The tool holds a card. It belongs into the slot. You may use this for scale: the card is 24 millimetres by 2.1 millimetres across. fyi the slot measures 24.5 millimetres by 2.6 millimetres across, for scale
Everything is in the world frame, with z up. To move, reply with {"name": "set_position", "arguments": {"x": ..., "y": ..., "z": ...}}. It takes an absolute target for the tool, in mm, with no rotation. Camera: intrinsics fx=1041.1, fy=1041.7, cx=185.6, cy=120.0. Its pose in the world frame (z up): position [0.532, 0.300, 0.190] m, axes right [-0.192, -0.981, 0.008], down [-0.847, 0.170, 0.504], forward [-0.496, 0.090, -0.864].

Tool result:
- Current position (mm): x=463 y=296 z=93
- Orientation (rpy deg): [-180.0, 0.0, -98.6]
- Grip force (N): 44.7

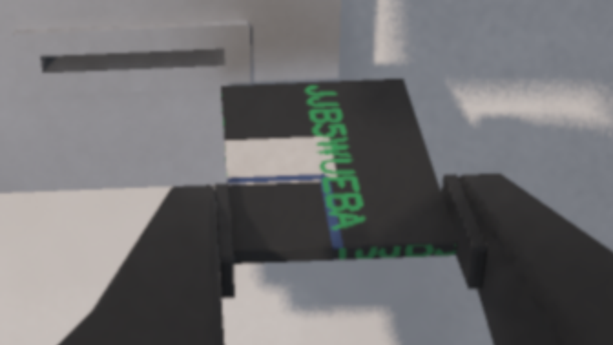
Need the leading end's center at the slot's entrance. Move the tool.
{"name": "set_position", "arguments": {"x": 470, "y": 319, "z": 90}}

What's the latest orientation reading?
[-180.0, 0.0, -98.6]
